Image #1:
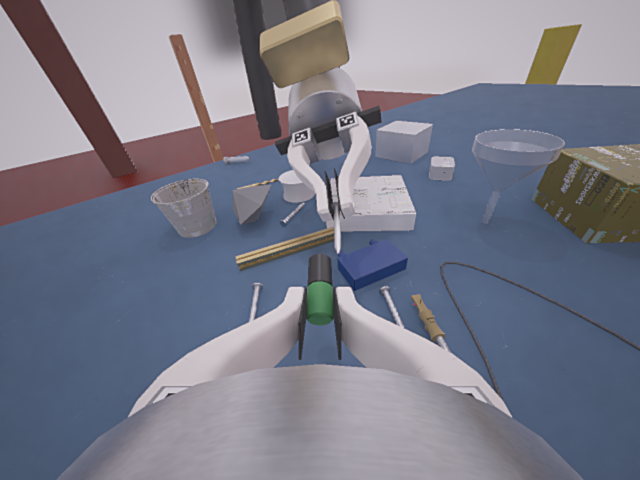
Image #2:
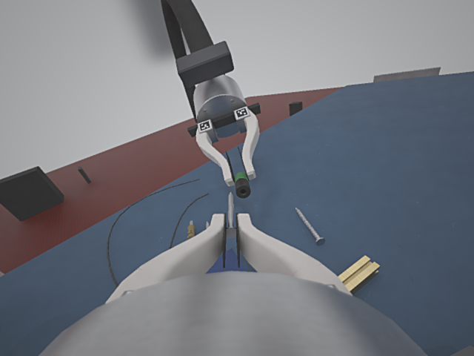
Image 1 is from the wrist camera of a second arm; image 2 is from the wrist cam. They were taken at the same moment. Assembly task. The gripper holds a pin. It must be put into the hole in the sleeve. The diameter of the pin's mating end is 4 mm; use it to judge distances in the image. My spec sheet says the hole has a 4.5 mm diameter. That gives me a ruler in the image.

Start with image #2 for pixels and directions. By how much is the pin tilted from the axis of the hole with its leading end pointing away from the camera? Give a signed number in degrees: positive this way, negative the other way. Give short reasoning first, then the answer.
If it were straight, the pin would be seen about 25° from end-on
It's seen about 32° from end-on
Its tail end leans 32 - 25 = 7° away from the camera, so its leading end points towards the camera
=> -7

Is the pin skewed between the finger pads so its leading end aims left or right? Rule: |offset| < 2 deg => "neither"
neither

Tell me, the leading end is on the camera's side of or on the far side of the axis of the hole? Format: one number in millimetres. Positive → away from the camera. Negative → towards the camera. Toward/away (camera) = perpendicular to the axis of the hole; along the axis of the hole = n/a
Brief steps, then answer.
Image #2: leading end at (230, 192), hole at (243, 191)
Image #1: leading end at (338, 253), hole at (320, 260)
Let g be the gap along the axis, d the offset away from image #2's camera, and s the offset to the right in image #2
s ≈ -10.9 mm
In image #2 it looks -1.4 mm out along the axis: 0.42 g + 0.9 d + 0.07 s = -1.4
In image #1 it looks 3.7 mm out along the axis: 0.79 g - 0.59 d - 0.15 s = 3.7
Solving: g = 1.5 mm, d = -1.4 mm
=> -1.4
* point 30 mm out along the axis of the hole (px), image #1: (320, 224)
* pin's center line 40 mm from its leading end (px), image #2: (231, 223)
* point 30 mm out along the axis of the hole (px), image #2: (246, 209)
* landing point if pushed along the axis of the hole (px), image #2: (230, 191)
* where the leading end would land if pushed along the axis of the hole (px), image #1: (338, 256)
